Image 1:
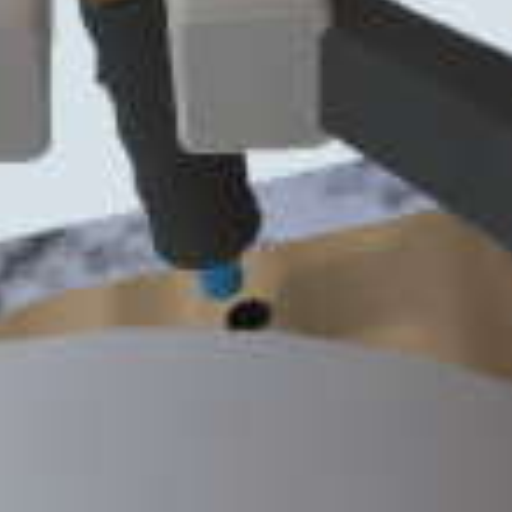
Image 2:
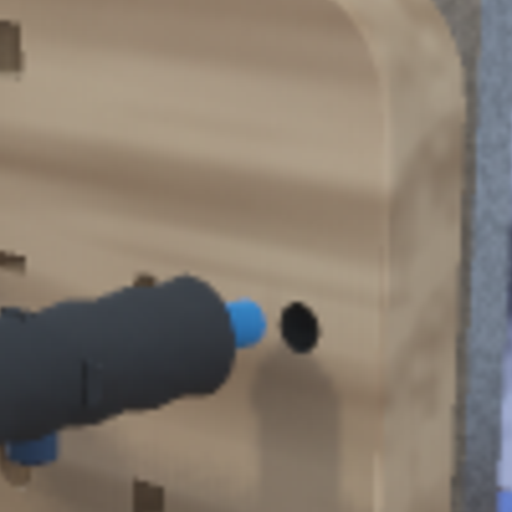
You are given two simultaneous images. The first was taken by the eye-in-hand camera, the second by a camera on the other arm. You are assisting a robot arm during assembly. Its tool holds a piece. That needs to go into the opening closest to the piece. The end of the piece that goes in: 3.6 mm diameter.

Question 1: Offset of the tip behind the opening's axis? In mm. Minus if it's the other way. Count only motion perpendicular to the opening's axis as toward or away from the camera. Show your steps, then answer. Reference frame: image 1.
Image 1: tip at [224, 284], opening at [248, 316]
Image 2: tip at [249, 322], opening at [299, 328]
Let g be the gap along the axis, d the offset away from image 1's camera, and s the offset to the right in image 1
s ≈ -1.2 mm
In image 1 it looks 2.9 mm out along the axis: 0.75 g + 0.66 d = 2.9
In image 2 it looks 3.6 mm out along the axis: 0.69 g - 0.7 d + 0.18 s = 3.6
Solving: g = 4.6 mm, d = -0.9 mm
Answer: -0.9
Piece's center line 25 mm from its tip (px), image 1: [151, 43]
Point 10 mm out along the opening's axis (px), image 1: [222, 223]
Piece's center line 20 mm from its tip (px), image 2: [55, 368]
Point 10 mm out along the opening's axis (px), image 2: [212, 351]
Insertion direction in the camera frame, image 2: [0.69, -0.26, 0.67]
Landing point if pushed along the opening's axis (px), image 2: [290, 311]
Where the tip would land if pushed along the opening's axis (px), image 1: [236, 328]
